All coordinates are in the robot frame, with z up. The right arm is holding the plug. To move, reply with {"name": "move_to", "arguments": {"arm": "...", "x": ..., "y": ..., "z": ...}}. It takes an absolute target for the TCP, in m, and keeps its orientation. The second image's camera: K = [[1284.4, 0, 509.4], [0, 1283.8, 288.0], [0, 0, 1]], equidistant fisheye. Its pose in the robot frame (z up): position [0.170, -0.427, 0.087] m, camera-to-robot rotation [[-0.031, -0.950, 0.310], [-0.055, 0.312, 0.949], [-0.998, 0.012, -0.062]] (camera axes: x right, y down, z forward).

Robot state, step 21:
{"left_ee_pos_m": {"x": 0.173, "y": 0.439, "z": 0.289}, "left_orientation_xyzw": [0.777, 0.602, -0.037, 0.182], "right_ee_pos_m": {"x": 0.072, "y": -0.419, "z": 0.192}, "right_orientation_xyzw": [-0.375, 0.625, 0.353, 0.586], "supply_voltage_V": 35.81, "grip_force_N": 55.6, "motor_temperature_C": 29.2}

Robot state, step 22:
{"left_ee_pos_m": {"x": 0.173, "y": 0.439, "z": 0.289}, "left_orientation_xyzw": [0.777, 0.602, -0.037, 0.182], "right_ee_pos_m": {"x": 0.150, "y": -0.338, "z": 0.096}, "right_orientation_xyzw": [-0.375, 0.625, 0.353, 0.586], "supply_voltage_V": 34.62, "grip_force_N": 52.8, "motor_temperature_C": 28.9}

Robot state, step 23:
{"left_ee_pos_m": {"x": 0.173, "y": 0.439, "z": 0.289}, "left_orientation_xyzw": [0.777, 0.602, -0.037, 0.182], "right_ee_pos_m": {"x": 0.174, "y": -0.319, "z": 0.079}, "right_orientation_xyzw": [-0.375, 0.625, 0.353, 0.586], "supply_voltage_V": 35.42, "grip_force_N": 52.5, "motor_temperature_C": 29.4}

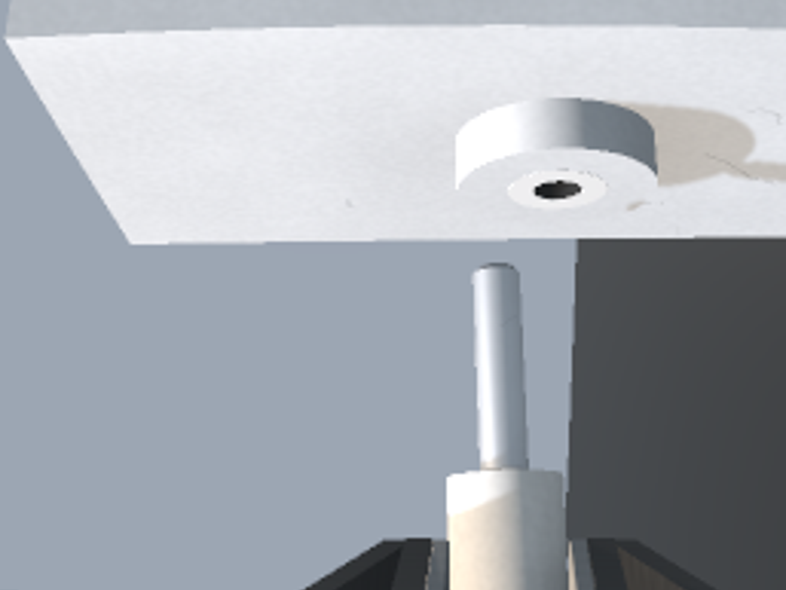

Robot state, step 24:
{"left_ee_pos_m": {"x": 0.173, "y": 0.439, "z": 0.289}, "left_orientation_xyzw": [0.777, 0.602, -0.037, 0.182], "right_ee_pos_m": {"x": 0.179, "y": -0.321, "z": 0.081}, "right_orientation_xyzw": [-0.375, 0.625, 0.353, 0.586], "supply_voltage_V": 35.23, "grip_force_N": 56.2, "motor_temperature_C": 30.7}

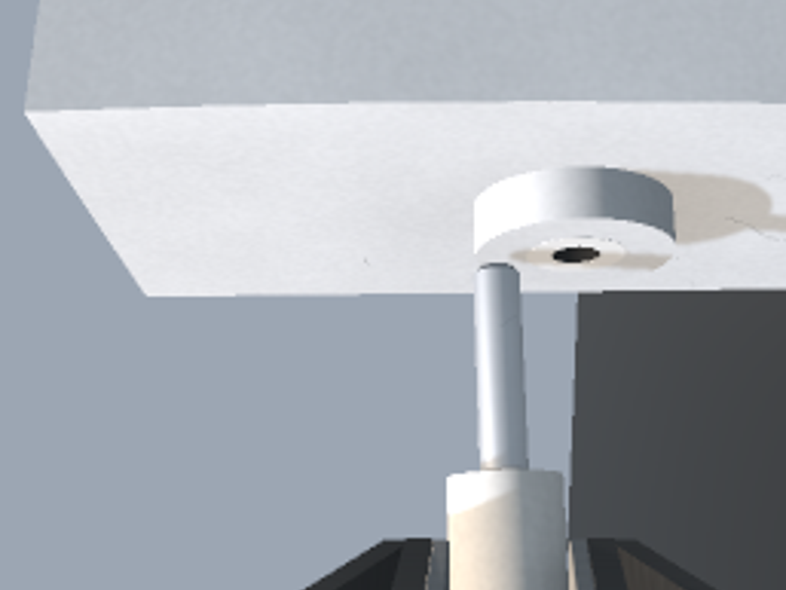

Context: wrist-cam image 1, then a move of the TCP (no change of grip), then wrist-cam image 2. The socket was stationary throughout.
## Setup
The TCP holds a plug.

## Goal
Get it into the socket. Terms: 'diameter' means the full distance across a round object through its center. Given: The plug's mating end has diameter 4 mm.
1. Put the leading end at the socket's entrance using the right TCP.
{"name": "move_to", "arguments": {"arm": "right", "x": 0.180, "y": -0.321, "z": 0.074}}
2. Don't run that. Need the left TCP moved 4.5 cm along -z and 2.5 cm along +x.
{"name": "move_to", "arguments": {"arm": "left", "x": 0.198, "y": 0.439, "z": 0.244}}
